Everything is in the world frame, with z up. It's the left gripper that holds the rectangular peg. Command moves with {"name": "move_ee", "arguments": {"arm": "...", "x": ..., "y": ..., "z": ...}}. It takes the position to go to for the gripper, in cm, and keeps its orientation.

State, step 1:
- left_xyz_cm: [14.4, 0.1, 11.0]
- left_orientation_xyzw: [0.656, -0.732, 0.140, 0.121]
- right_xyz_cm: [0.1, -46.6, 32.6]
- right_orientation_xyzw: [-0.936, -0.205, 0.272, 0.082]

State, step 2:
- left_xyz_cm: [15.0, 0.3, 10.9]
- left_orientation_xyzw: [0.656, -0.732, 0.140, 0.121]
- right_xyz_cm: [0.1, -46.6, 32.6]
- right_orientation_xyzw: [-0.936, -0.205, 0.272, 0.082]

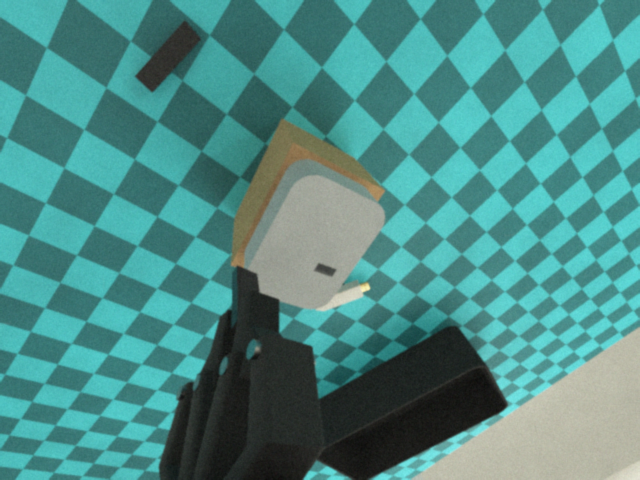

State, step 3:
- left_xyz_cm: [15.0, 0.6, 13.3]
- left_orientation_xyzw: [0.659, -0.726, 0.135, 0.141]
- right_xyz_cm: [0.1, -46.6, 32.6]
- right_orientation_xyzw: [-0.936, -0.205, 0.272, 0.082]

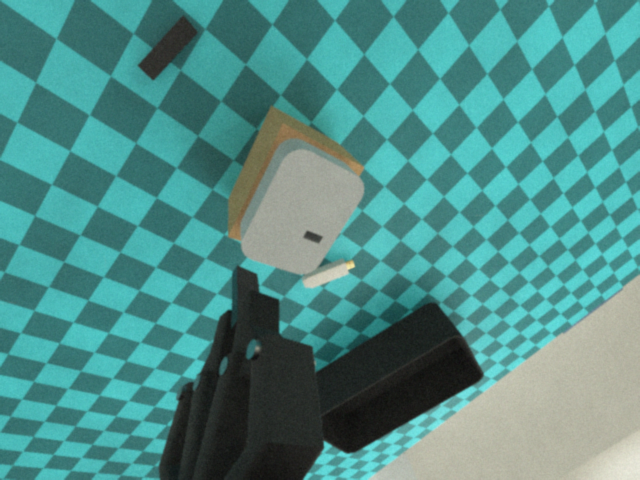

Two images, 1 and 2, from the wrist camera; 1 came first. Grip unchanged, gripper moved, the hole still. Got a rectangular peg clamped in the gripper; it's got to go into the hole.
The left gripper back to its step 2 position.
{"name": "move_ee", "arguments": {"arm": "left", "x": 15.0, "y": 0.3, "z": 10.9}}

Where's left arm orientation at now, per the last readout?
[0.659, -0.726, 0.135, 0.141]

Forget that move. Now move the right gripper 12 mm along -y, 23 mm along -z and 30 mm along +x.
{"name": "move_ee", "arguments": {"arm": "right", "x": 3.1, "y": -47.8, "z": 30.3}}
